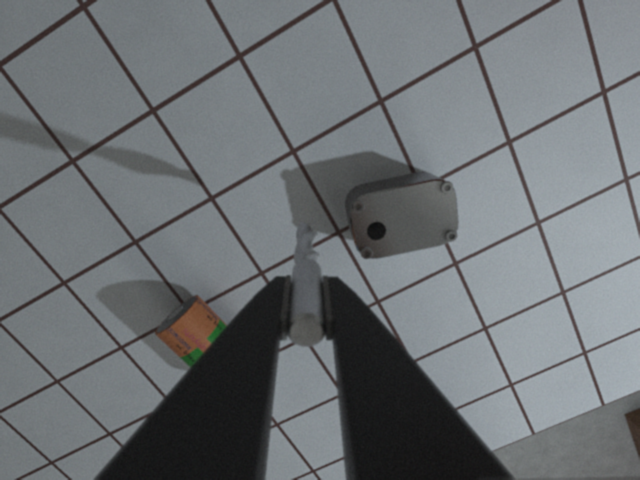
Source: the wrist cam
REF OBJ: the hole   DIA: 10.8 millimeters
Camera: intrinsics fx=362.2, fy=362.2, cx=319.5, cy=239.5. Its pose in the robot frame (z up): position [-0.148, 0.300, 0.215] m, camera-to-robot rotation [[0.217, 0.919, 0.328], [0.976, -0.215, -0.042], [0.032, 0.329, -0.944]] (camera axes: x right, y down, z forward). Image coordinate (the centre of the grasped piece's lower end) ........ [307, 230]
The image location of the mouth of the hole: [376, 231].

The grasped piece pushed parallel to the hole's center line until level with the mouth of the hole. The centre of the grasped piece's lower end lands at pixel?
[307, 220]

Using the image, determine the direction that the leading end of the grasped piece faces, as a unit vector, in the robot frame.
[0.00, 0.00, -1.00]

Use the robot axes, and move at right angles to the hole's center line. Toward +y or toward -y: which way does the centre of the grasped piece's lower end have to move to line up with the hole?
+y

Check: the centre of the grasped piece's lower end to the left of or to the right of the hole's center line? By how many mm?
left, 34.3 mm

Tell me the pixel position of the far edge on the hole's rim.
[378, 239]

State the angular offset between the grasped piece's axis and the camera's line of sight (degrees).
18 degrees

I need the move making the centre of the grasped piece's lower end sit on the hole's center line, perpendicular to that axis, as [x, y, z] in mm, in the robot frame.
[14.4, 35.7, 0.0]

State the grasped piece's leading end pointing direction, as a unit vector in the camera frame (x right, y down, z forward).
[-0.03, -0.33, 0.94]

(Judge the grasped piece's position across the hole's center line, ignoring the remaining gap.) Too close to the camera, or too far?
Too close.

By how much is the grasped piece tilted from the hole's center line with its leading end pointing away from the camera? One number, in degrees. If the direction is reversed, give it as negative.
0

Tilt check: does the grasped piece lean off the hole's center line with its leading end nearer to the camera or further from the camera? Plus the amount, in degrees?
0 degrees
